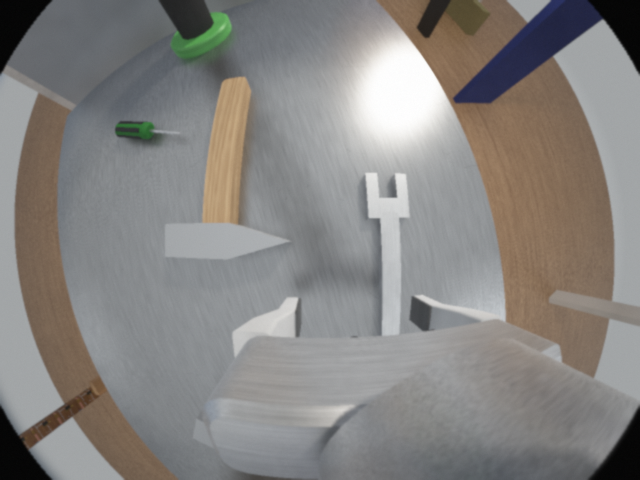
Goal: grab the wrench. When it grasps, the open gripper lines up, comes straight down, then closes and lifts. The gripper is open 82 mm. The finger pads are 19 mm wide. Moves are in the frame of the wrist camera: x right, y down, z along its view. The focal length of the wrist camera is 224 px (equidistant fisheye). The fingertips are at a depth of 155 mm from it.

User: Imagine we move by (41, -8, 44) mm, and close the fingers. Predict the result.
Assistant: It's held firmly, and lifts cleanly.

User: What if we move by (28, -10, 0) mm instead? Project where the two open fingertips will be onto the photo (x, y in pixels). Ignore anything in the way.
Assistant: (340, 297) and (442, 292)

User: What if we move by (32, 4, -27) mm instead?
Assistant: (351, 330) and (463, 319)

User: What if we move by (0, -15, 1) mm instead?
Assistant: (301, 289) and (410, 288)

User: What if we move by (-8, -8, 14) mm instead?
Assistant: (292, 294) and (395, 293)
